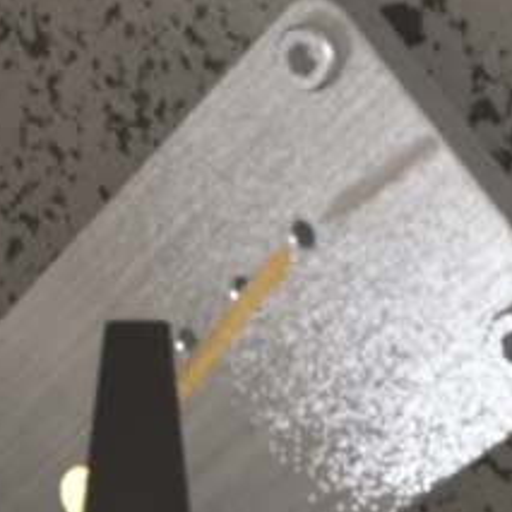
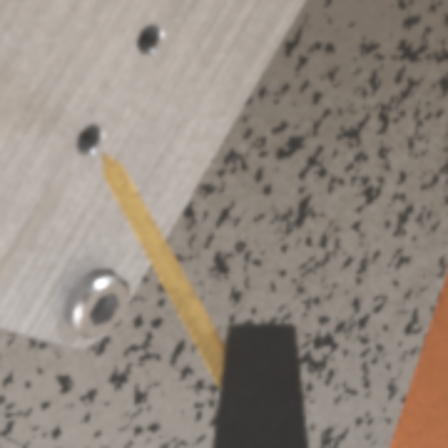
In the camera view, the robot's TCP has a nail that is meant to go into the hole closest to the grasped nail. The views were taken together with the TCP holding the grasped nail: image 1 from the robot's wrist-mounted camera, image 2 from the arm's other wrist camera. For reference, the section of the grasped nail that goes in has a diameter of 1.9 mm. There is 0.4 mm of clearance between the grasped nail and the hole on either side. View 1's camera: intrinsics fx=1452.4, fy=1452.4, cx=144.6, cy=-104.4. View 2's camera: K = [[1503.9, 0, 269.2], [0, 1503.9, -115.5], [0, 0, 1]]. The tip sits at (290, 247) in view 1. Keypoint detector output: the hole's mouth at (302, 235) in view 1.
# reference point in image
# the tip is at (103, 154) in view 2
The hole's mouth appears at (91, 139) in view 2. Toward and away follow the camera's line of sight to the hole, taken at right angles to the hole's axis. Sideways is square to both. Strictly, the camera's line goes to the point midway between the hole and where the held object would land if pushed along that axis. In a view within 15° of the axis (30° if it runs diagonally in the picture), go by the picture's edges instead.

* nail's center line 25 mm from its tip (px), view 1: (196, 364)
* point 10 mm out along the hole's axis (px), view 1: (239, 266)
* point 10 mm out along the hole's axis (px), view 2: (157, 189)
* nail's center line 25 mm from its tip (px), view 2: (200, 328)
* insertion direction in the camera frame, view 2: [-0.66, -0.33, 0.67]
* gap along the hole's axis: 2.9 mm
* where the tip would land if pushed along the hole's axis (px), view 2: (85, 140)
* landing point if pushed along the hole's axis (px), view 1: (307, 239)
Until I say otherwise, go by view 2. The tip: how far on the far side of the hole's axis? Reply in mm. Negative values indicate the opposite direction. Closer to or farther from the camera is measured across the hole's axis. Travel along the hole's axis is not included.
-0.5
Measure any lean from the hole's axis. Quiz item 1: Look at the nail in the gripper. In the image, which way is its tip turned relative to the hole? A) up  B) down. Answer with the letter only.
A
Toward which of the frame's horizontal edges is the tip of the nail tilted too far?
Toward the top edge
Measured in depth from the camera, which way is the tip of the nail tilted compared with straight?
Away from the camera
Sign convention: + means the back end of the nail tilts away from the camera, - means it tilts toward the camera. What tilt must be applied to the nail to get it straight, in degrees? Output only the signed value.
+12.5
